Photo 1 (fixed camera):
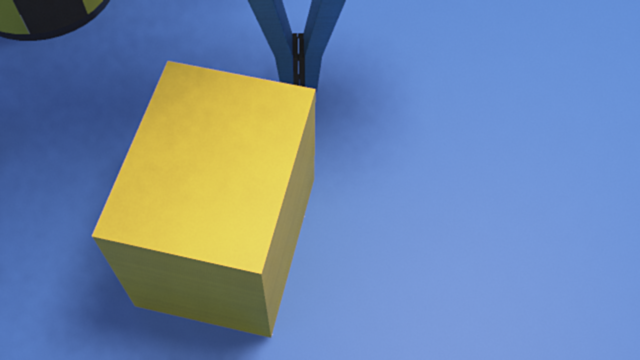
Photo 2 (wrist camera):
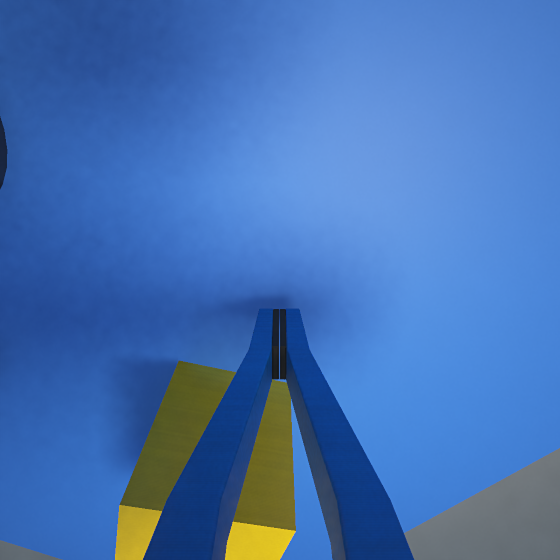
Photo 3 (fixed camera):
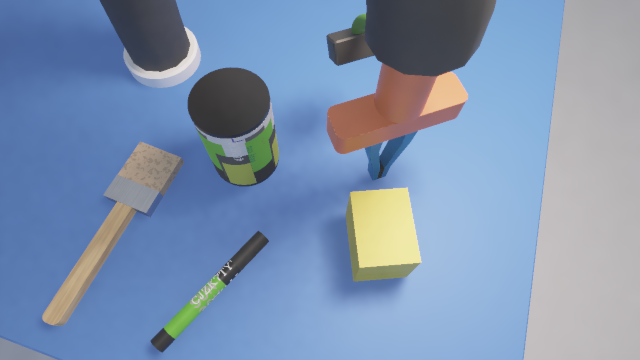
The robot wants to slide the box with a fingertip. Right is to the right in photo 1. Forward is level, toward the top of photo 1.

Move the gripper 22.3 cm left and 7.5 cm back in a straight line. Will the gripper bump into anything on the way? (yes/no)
yes
